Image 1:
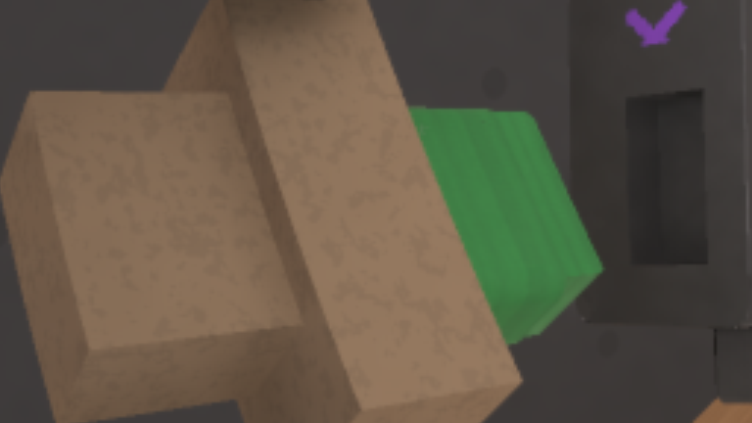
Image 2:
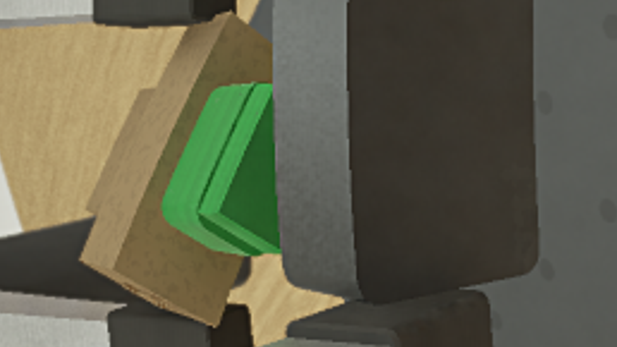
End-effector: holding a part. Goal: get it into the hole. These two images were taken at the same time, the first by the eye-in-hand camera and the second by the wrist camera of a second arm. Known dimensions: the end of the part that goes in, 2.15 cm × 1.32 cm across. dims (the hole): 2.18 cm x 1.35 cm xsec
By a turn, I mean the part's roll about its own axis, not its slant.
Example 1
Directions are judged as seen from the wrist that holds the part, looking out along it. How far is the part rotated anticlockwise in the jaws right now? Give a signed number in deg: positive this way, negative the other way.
+32
